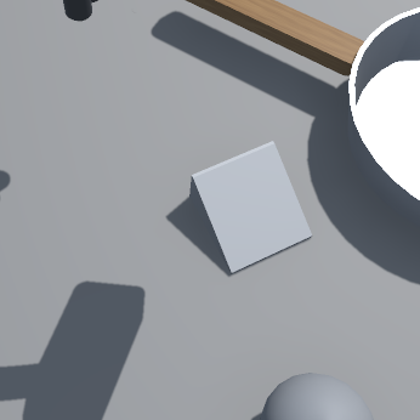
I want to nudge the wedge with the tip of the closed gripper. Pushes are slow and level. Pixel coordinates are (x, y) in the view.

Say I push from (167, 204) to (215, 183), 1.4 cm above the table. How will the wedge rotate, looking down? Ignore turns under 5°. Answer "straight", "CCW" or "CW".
CW
